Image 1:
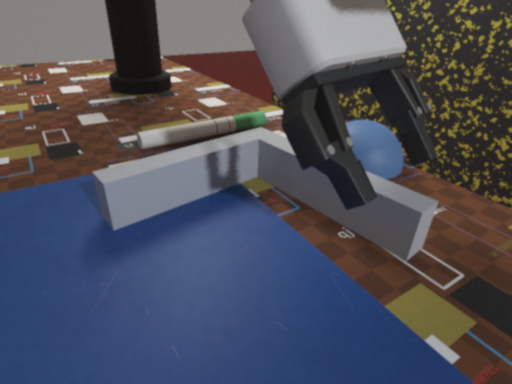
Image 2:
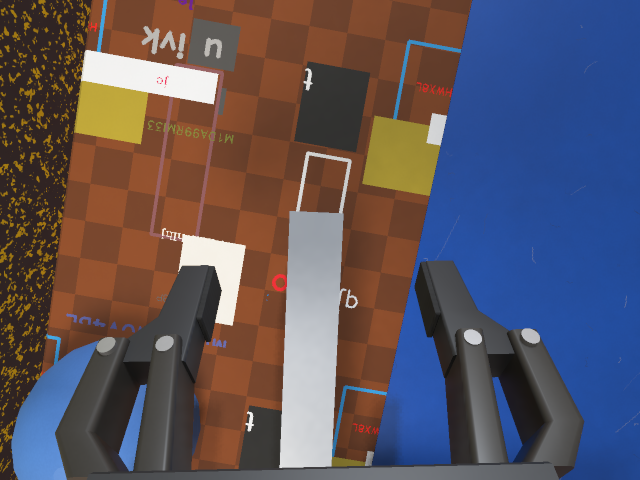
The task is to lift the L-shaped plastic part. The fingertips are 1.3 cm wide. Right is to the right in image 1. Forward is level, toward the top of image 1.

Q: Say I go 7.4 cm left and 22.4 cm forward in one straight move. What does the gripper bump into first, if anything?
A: Nothing
